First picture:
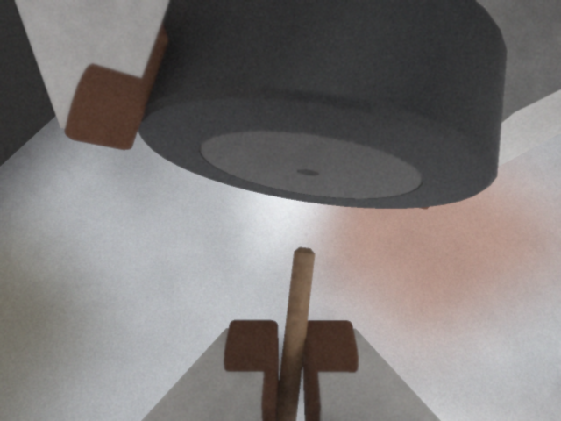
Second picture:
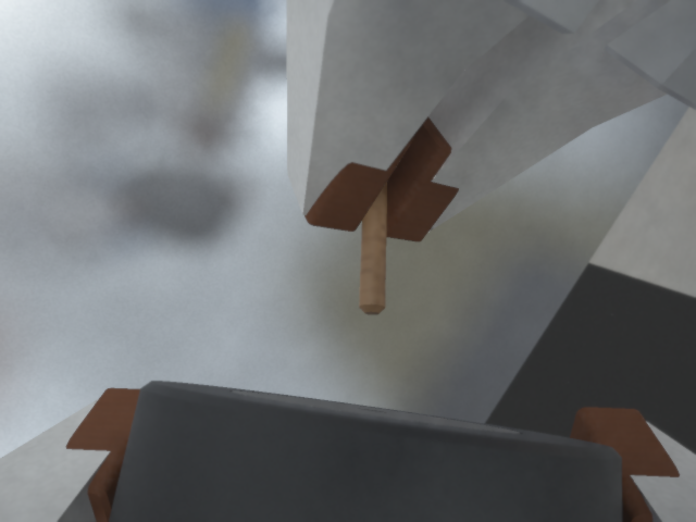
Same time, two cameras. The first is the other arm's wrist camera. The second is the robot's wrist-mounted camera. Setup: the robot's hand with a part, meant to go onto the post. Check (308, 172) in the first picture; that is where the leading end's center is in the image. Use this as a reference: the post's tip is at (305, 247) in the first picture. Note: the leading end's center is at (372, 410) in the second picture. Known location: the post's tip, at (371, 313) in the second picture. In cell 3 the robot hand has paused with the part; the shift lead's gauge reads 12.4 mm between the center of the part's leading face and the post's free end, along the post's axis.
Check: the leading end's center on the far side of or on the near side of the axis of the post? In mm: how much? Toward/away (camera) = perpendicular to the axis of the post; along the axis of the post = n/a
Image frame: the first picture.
1 mm to the far side
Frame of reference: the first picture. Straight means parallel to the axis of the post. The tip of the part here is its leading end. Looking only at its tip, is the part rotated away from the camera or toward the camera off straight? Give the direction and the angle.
Toward the camera, 6°
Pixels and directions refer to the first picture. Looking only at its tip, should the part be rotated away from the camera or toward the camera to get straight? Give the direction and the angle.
Away from the camera, 6°
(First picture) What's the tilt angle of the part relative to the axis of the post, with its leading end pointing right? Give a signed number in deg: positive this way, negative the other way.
-2
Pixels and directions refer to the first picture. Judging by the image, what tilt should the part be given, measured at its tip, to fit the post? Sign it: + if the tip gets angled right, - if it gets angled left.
2°
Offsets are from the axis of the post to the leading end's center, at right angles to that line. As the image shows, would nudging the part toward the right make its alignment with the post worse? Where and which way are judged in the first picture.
No
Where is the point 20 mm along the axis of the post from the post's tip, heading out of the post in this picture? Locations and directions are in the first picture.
(318, 127)
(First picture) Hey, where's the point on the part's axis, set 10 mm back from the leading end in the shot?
(316, 116)
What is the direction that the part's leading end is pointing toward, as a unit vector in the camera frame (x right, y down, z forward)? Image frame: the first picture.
[-0.16, 0.98, -0.15]
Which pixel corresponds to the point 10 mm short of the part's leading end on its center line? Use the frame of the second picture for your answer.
(362, 495)
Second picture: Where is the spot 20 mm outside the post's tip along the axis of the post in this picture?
(367, 476)
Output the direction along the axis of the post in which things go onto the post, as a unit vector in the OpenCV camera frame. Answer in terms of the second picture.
[0.04, -0.94, 0.33]
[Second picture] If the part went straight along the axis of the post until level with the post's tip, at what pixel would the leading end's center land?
(374, 315)
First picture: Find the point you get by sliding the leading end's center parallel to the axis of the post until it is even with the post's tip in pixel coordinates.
(299, 246)
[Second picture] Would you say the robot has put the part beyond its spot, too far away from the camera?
Yes
